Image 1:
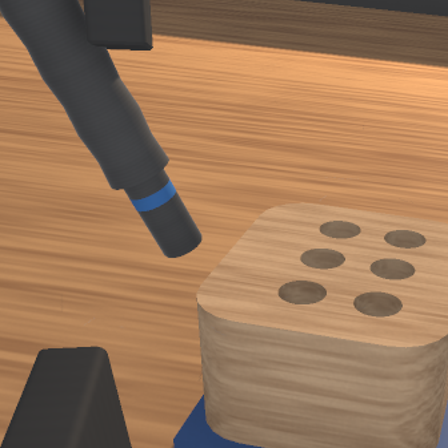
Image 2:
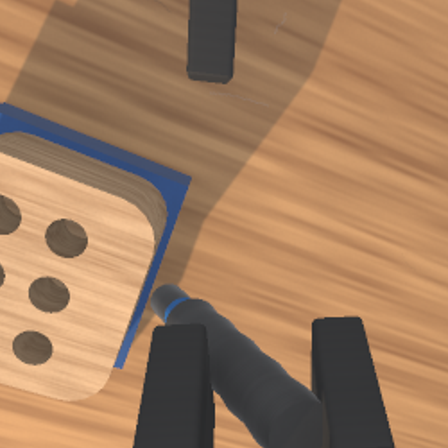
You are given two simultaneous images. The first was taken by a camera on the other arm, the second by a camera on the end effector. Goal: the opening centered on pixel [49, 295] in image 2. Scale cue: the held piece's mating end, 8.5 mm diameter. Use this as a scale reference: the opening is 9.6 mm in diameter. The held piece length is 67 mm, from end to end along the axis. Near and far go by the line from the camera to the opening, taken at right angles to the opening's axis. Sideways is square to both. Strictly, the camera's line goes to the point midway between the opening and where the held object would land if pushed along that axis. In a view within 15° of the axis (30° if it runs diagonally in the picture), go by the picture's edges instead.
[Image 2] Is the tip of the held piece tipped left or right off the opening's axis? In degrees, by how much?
left, 20°

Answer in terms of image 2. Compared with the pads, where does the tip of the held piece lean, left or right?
left

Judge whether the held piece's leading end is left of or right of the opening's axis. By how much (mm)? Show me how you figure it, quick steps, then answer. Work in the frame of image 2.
Tip at x=167, y=299, opening at x=49, y=295
Gap along the axis ≈ 3.5 mm
Pushed straight in, it lands at x=168, y=294
Its miss has a component of 105.1 px right
Scale that way ≈ 4.27 px/mm
Offset = 105.1 / 4.27 = 24.6 mm
Final answer: right, 24.6 mm

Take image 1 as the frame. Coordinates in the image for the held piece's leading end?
x=183, y=246

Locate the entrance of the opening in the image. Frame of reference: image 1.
x=322, y=258

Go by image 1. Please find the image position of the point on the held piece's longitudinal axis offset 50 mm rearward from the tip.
x=39, y=4

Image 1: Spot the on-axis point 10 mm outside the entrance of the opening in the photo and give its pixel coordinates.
x=323, y=215

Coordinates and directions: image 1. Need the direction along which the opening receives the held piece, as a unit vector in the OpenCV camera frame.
[-0.07, 0.85, 0.52]

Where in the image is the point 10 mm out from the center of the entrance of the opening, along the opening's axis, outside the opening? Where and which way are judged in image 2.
x=36, y=310

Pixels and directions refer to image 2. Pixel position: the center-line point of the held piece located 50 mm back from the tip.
x=254, y=386

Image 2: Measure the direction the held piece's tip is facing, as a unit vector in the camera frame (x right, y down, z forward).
[-0.52, -0.32, 0.80]

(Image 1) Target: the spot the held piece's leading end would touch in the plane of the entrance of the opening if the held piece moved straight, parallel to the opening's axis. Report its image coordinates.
x=185, y=261
